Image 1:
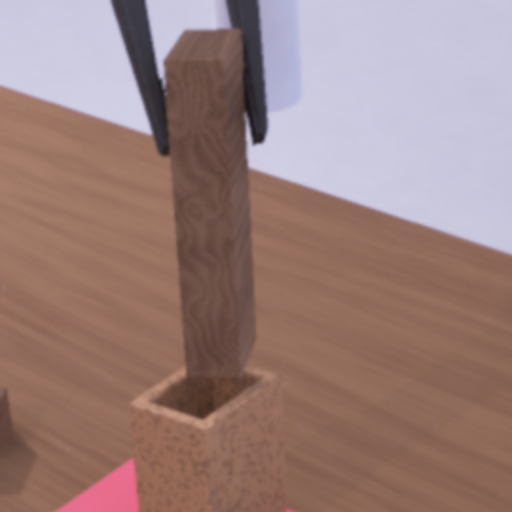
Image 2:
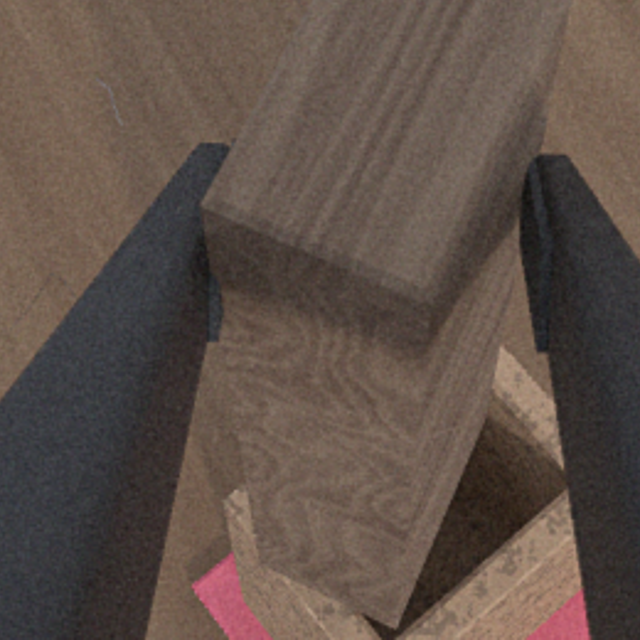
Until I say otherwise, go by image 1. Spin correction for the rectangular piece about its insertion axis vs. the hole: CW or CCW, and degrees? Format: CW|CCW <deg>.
CW 26

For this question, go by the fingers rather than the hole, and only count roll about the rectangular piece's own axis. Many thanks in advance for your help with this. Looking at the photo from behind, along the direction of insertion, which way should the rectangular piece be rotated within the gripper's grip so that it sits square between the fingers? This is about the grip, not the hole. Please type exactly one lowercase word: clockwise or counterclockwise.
counterclockwise

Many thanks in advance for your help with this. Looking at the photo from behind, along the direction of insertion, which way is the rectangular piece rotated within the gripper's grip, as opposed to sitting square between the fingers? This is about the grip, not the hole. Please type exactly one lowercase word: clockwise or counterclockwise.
clockwise

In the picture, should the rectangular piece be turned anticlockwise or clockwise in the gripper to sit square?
anticlockwise

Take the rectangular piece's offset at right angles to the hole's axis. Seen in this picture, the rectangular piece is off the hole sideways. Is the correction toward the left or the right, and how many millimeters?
Toward the left, 7 mm

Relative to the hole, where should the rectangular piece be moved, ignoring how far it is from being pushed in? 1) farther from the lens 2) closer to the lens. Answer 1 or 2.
2

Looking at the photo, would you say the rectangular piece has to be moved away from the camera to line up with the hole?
No

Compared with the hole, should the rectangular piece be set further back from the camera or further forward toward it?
Further forward
